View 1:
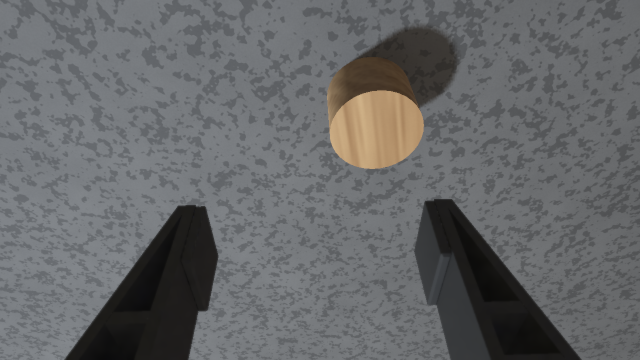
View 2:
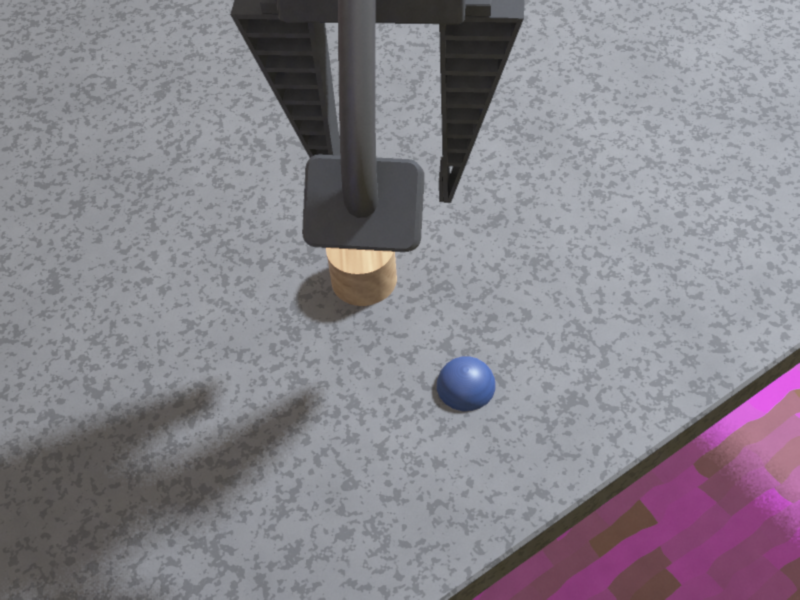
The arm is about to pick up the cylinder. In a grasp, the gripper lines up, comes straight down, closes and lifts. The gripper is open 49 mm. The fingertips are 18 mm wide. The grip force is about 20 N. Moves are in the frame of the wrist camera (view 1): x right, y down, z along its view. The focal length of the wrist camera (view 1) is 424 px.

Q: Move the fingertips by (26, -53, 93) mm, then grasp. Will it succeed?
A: Yes
